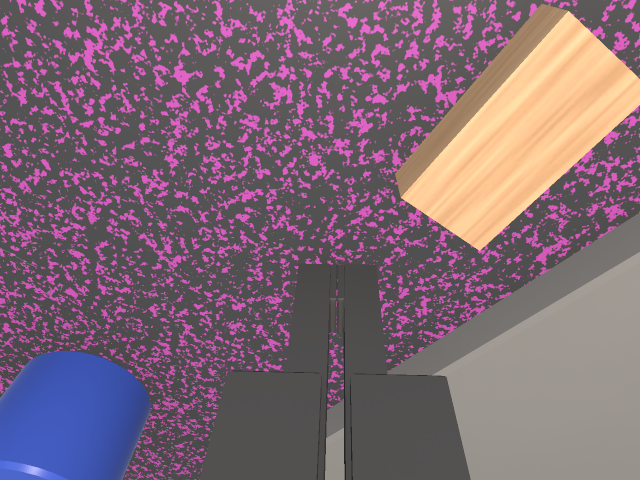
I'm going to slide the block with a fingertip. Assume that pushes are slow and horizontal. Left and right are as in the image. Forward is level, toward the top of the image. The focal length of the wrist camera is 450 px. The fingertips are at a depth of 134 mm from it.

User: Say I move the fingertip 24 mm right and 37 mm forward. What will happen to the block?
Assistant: It slides, and turns clockwise by about 5° (seen from above).

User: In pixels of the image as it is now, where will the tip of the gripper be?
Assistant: (433, 167)

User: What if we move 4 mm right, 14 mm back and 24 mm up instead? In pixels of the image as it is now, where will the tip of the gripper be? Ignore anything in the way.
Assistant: (350, 377)
